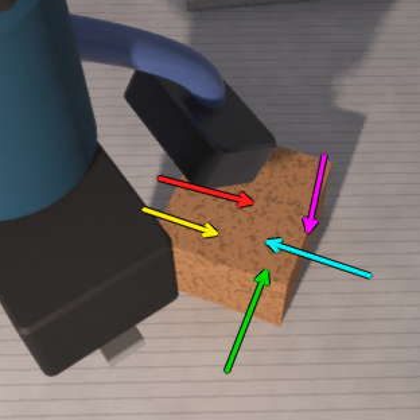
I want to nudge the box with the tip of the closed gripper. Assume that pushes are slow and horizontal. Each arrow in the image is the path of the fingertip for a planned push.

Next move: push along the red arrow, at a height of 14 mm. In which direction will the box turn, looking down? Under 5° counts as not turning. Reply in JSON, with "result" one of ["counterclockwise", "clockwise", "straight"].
{"result": "clockwise"}
